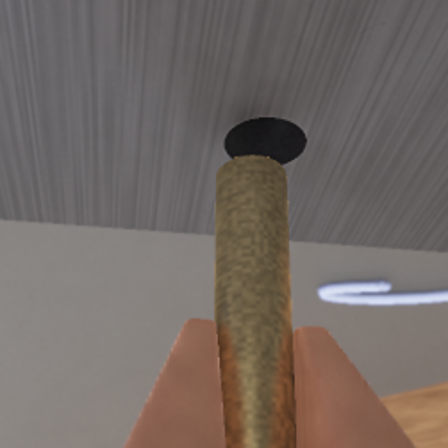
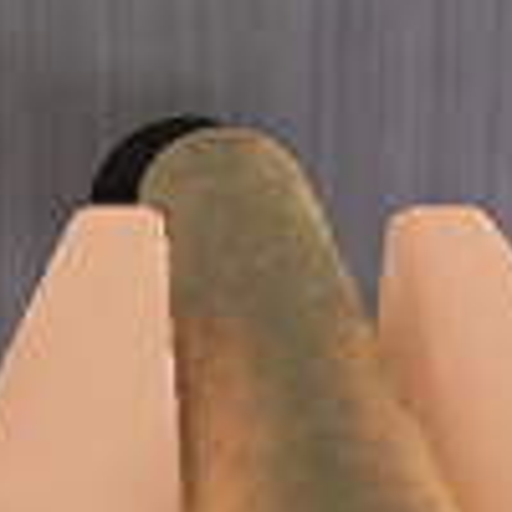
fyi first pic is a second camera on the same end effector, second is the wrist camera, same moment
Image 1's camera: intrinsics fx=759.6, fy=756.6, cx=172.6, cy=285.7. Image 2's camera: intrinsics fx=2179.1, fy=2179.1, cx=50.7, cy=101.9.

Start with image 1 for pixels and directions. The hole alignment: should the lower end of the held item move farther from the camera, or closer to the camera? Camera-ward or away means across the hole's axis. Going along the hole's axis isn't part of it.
closer
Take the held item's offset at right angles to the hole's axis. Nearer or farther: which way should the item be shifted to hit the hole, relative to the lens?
Nearer
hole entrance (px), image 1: (265, 143)
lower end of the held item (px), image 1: (251, 171)
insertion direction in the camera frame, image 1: [0.04, -0.89, 0.45]
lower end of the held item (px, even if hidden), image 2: (222, 207)
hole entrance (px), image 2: (186, 212)
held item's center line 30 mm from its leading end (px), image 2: (296, 460)
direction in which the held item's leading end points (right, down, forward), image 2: [0.00, -0.21, 0.98]
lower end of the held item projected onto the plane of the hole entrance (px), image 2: (217, 189)
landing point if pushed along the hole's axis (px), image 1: (250, 148)
